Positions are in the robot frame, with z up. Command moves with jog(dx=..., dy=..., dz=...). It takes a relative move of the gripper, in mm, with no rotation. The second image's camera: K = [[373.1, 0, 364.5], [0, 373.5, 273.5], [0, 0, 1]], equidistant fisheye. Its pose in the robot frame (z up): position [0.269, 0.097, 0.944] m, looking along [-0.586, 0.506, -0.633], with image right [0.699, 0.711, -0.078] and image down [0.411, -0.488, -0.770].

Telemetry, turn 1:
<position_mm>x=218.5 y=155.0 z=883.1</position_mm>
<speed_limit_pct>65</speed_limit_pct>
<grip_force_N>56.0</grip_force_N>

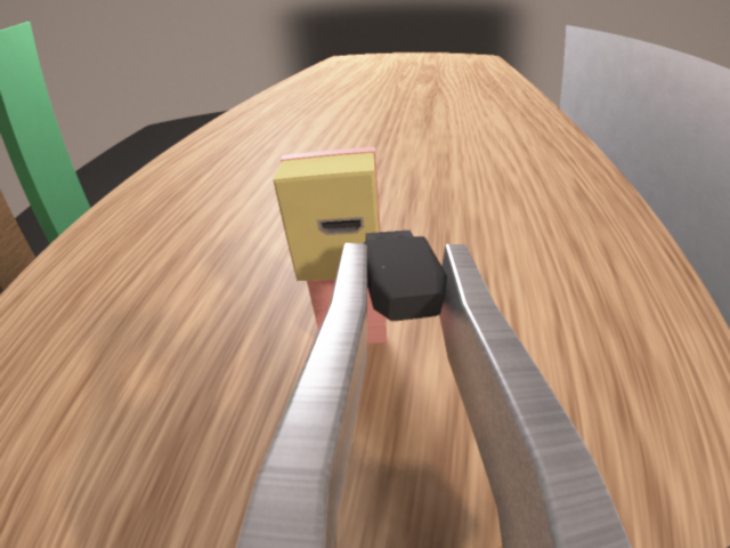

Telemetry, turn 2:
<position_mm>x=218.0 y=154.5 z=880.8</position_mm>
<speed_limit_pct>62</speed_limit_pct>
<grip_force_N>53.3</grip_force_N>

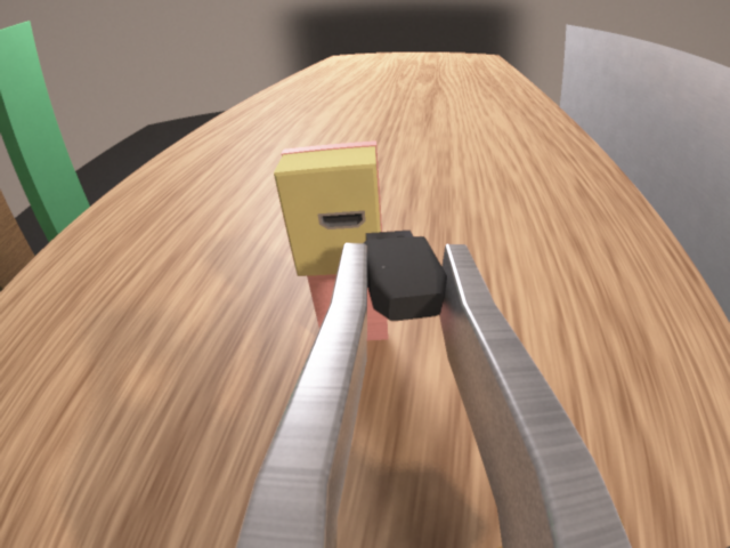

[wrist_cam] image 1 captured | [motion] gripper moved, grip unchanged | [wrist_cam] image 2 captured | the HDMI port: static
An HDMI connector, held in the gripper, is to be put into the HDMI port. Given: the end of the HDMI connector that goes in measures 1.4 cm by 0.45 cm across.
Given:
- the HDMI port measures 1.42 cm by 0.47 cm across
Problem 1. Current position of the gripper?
x=218.0 y=154.5 z=880.8
